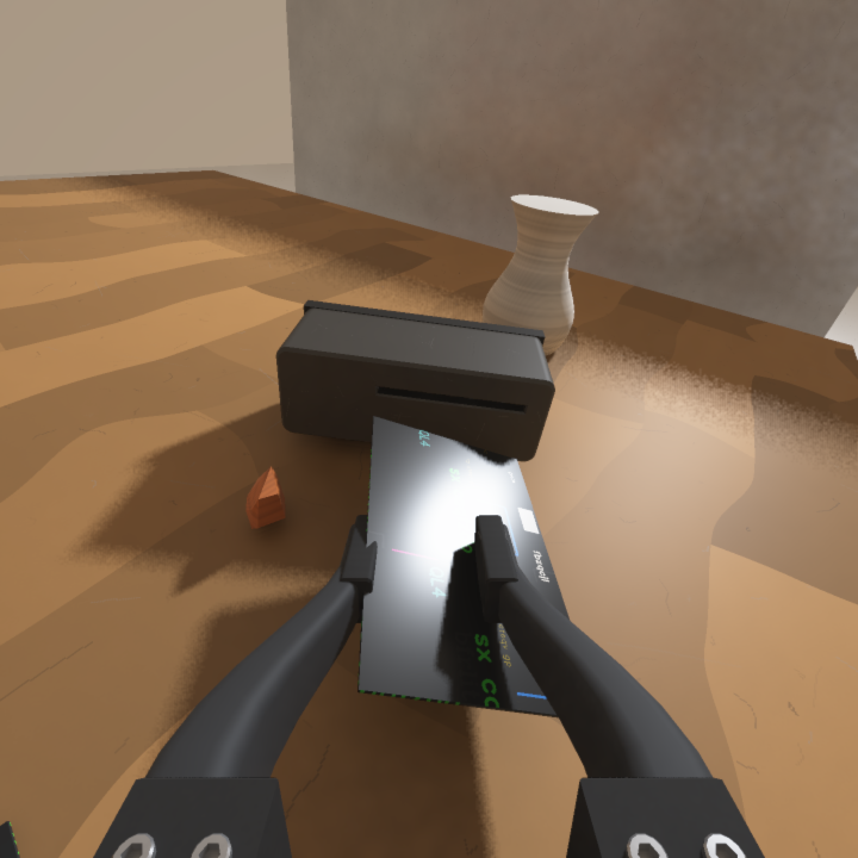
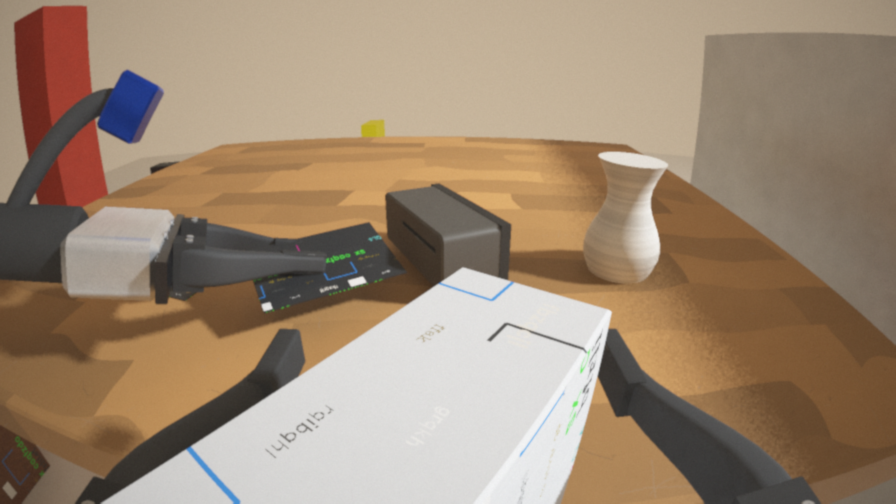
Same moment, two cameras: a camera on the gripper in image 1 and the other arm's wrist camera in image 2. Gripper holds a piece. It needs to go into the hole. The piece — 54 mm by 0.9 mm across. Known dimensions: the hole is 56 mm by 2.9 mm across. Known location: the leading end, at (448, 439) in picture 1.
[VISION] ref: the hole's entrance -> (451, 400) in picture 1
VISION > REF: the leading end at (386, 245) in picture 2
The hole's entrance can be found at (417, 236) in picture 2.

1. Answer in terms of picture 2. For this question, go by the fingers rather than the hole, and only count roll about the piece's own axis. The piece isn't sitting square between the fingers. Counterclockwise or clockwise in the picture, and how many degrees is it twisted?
Clockwise, 23.1°
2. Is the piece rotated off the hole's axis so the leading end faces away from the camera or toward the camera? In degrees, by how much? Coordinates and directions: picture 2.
Away, 6.6 degrees
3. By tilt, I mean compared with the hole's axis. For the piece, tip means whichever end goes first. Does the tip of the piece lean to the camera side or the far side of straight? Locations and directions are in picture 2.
It leans to the far side, by 6.6°.
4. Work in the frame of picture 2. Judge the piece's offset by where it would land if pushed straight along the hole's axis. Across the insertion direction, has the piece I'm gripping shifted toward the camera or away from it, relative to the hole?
It has shifted away from the camera.
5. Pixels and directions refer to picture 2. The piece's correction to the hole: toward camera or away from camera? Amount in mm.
Toward camera, 1.3 mm.
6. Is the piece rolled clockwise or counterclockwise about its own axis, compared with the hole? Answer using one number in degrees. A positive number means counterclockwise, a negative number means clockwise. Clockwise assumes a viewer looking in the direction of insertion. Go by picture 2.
-16.8
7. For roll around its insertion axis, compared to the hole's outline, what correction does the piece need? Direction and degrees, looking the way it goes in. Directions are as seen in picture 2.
Counterclockwise 16.8°
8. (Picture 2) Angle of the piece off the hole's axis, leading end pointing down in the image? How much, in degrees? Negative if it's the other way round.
-3.3
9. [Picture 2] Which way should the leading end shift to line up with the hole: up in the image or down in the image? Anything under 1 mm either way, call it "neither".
Up
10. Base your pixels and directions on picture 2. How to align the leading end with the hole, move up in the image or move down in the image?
Up
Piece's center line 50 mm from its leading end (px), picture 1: (466, 558)
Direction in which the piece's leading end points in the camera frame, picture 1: [-0.06, -0.60, 0.80]
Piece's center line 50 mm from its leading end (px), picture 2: (311, 265)
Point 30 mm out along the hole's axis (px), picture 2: (372, 244)
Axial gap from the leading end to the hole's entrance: 20.6 mm
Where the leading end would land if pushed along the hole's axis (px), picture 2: (417, 240)
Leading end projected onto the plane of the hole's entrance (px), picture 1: (449, 406)
